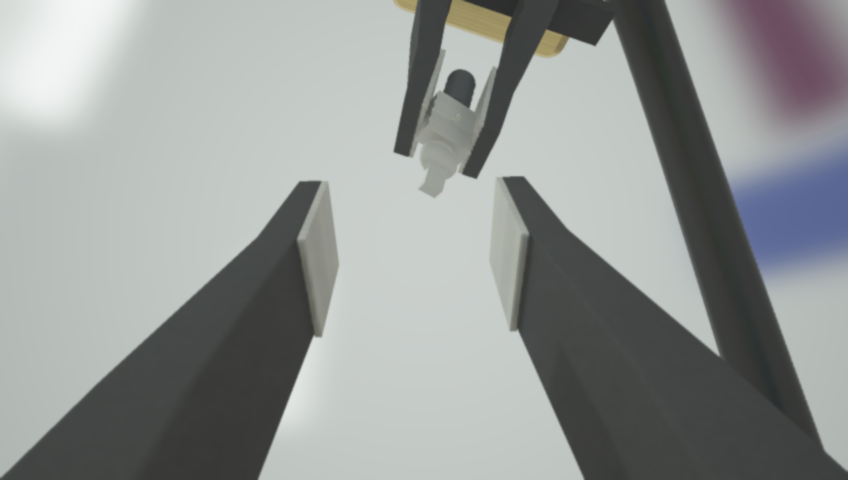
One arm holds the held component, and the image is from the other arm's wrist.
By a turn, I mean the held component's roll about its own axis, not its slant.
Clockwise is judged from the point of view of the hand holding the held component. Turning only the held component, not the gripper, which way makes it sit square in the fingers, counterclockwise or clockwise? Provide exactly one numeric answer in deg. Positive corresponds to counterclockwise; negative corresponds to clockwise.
-18

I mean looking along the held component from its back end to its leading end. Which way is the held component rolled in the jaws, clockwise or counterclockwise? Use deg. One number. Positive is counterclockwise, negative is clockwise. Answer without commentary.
18

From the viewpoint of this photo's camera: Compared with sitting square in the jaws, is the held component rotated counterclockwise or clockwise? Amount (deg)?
18° clockwise

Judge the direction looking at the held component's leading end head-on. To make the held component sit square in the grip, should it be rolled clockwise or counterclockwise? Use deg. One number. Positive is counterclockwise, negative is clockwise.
18
